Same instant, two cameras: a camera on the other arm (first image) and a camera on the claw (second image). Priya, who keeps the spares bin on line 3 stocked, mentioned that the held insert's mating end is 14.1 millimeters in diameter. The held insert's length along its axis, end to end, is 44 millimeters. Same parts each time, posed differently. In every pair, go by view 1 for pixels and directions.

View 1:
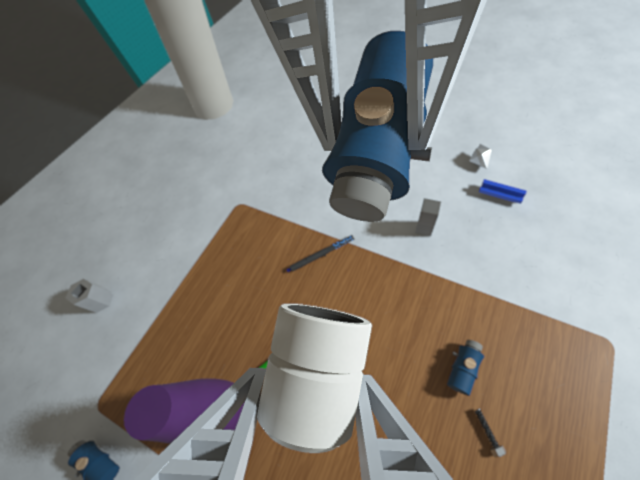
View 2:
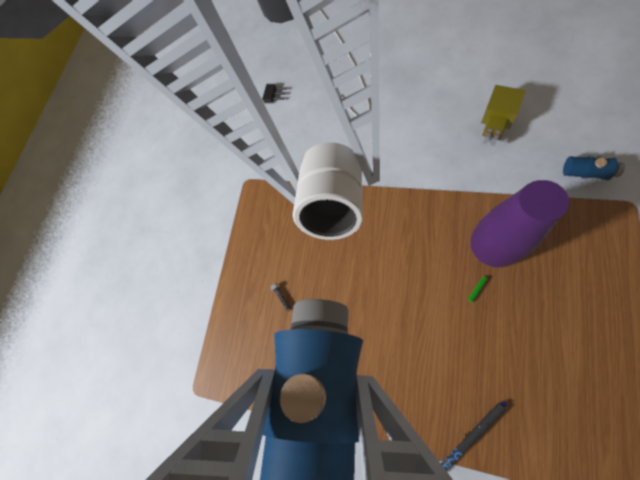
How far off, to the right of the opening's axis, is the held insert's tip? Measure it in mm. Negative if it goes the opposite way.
2.5

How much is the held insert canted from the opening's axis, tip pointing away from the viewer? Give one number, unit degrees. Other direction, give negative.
-8.6

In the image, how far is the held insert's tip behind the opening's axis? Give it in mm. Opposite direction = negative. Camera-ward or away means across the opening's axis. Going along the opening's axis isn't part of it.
5.2
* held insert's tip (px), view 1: [356, 210]
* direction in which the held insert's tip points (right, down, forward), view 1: [-0.27, 0.93, -0.24]
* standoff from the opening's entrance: 24.4 mm

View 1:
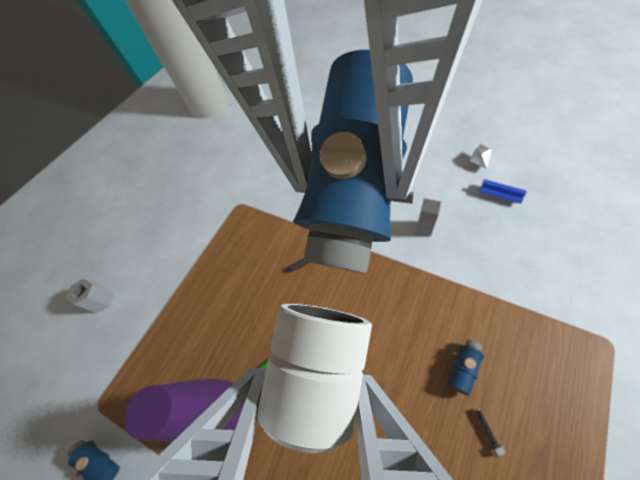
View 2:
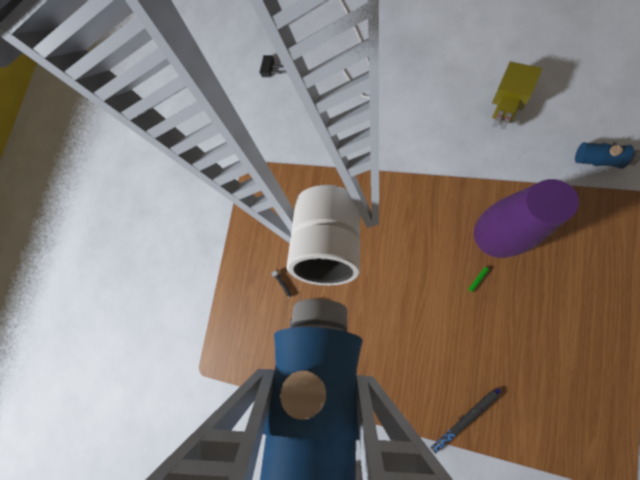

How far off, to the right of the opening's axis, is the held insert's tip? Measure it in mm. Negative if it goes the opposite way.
0.0

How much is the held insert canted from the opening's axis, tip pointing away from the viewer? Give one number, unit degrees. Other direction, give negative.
0.0

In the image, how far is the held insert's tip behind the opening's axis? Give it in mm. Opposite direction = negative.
0.0
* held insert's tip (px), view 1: [334, 267]
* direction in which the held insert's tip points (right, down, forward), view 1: [-0.19, 0.98, -0.10]
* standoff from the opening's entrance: 10.1 mm

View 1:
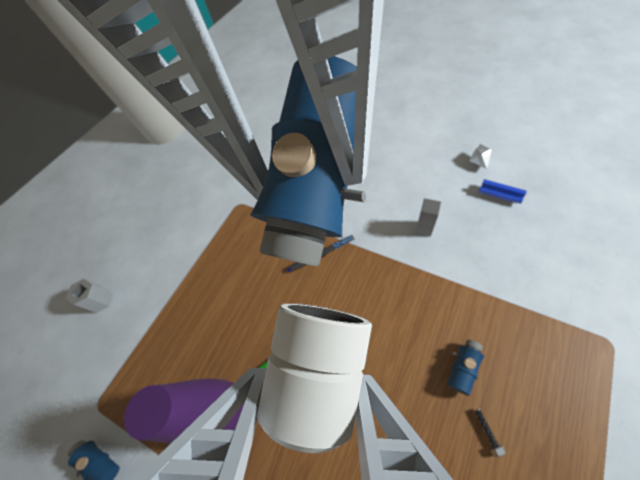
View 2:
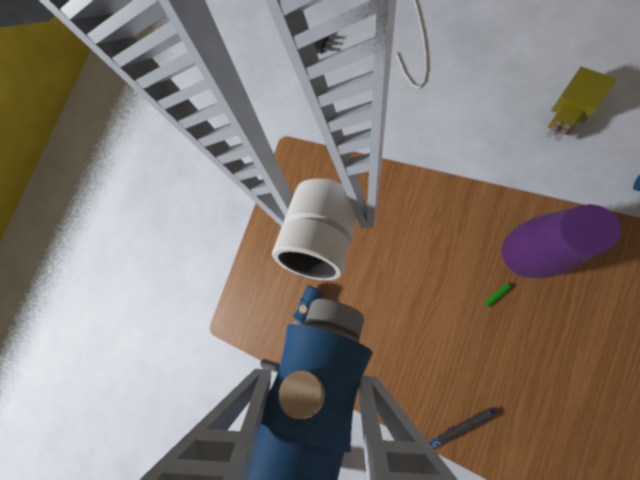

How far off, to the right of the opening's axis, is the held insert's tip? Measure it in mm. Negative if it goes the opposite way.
-10.3

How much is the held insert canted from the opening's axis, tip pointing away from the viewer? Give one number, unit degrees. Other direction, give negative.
1.3

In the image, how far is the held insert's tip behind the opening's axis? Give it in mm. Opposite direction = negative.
4.7
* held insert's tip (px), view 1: [289, 259]
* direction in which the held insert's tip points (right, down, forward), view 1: [-0.22, 0.97, -0.07]
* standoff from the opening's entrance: 9.8 mm
